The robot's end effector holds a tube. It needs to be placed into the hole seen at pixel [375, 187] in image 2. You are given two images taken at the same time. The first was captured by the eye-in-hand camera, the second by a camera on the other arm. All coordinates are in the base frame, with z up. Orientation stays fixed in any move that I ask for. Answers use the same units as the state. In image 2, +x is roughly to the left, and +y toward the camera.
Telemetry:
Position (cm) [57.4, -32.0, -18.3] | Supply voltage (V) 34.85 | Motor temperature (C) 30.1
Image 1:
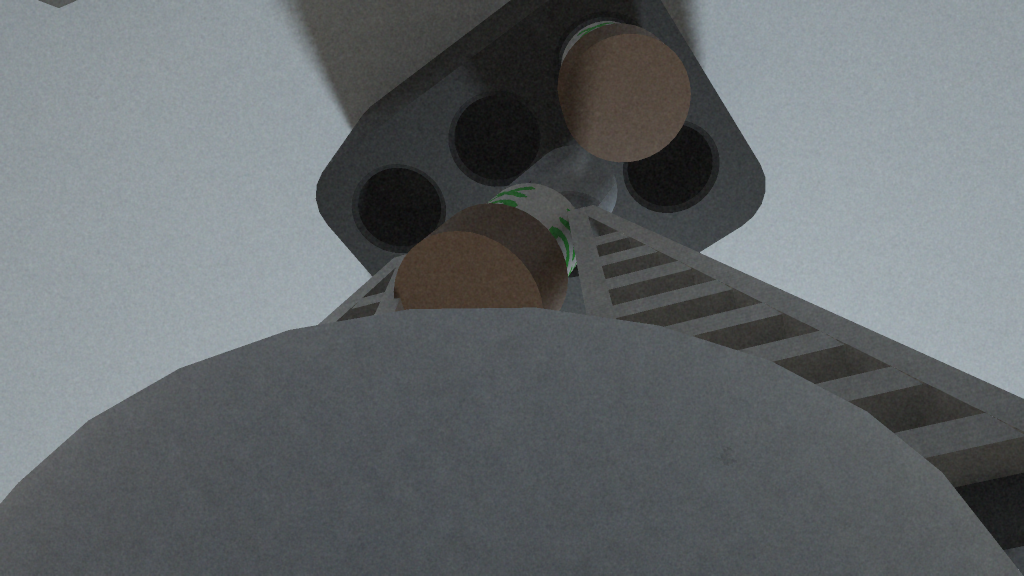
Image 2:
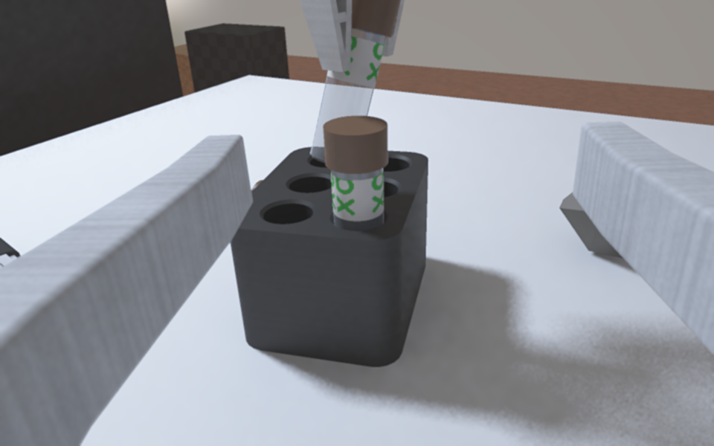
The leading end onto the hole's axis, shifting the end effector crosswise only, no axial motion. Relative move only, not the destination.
[-1.7, -0.4, 0.0]
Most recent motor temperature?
30.1 C
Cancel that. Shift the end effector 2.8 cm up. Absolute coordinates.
[57.4, -32.0, -15.5]
